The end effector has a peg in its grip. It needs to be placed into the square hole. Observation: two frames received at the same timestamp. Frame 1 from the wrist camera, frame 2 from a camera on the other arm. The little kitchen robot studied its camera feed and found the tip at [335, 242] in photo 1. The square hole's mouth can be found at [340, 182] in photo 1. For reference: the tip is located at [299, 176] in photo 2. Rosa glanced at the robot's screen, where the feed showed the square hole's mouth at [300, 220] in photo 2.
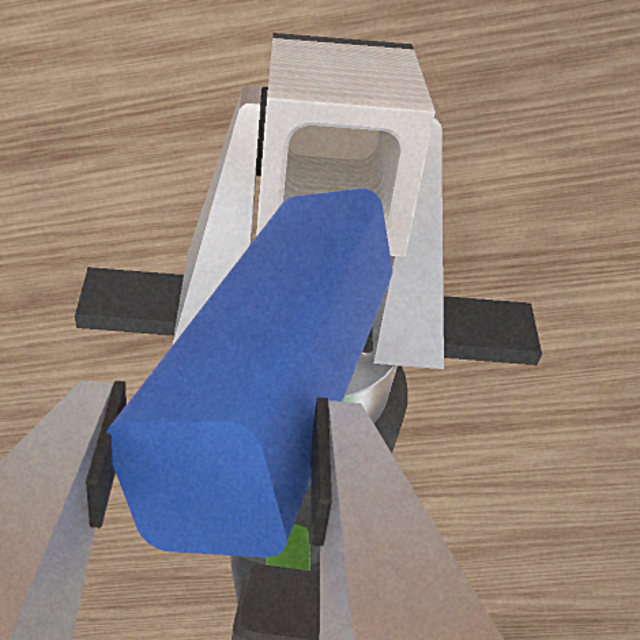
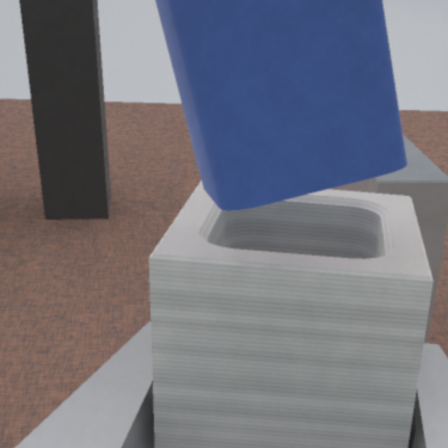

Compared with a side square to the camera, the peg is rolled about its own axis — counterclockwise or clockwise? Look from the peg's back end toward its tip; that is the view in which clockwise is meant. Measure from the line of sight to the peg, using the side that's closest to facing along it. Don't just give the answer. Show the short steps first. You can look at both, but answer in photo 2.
Across its tip, its midline runs from [211, 198] to [383, 155]
Square to the camera, that would run from [210, 194] to [388, 158]
So it's rolled about 12° counterclockwise
Final answer: counterclockwise
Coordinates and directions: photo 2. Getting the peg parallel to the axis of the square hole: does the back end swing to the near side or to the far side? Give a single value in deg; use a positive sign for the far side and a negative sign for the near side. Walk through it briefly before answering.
If it were straight, the peg would be seen about 75° from end-on
It's seen about 80° from end-on
Its back end leans 80 - 75 = 5° to the far side, so its tip points to the near side
Final answer: -5
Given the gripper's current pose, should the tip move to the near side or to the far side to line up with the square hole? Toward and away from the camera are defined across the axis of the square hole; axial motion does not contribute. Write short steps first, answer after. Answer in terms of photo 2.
Photo 2: tip at [299, 176], square hole at [300, 220]
Photo 1: tip at [335, 242], square hole at [340, 182]
Let g be the gap along the axis, d the offset away from photo 2's camera, and s the offset to the right in photo 2
s ≈ -0.5 mm
In photo 2 it looks 5.2 mm out along the axis: 0.95 g + 0.32 d = 5.2
In photo 1 it looks 12.0 mm out along the axis: 0.43 g - 0.89 d + 0.15 s = 12.0
Solving: g = 8.6 mm, d = -9.4 mm
Final answer: far side
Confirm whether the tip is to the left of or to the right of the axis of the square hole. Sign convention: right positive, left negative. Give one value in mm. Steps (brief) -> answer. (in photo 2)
Tip at [299, 176], square hole at [300, 220]
Gap along the axis ≈ 8.7 mm
Pushed straight in, it lands at [295, 244]
Its miss has a component of 3.5 px left
Scale that way ≈ 7.64 px/mm
Offset = 3.5 / 7.64 = 0.5 mm
Final answer: -0.5
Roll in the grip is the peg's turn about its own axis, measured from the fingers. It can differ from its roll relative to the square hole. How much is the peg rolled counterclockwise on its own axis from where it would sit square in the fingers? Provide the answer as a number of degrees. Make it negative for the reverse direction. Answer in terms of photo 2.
+18
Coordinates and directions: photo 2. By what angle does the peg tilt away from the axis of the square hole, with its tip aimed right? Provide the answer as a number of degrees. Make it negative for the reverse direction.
+15
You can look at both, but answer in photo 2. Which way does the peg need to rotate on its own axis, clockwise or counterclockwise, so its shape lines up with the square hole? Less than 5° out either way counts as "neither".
clockwise
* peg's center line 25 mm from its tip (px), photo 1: [304, 297]
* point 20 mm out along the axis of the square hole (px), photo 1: [344, 229]
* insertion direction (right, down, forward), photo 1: [0.05, -0.60, 0.79]
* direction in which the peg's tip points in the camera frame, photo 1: [0.31, -0.51, 0.81]
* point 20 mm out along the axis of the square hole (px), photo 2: [310, 68]
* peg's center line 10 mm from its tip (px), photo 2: [281, 91]
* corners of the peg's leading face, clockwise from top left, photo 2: [200, 185], [355, 147], [418, 166], [224, 215]
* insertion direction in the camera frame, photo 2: [-0.08, 0.90, 0.43]
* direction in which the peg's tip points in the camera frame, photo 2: [0.19, 0.91, 0.36]
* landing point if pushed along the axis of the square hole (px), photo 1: [334, 222]
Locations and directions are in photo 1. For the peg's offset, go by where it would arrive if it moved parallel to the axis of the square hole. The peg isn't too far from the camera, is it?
Yes, it is.
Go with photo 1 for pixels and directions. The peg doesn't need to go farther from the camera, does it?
No, it doesn't.
